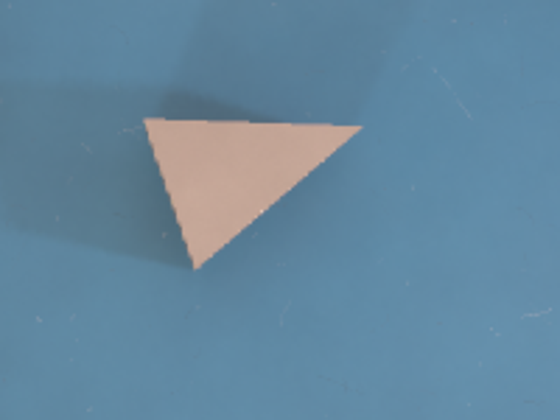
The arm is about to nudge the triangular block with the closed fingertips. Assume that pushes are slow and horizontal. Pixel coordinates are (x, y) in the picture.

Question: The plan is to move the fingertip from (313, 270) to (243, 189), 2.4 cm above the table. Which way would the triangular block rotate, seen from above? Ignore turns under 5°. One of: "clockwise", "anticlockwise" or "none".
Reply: none
